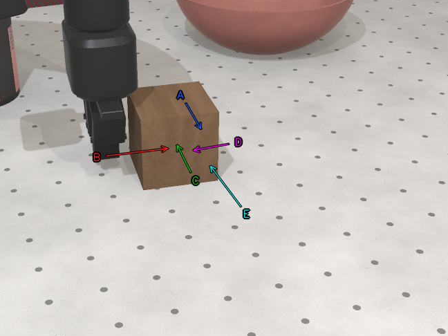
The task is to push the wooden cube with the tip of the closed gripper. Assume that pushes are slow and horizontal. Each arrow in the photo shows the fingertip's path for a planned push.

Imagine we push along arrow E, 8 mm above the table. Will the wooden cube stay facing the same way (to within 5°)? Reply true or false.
false
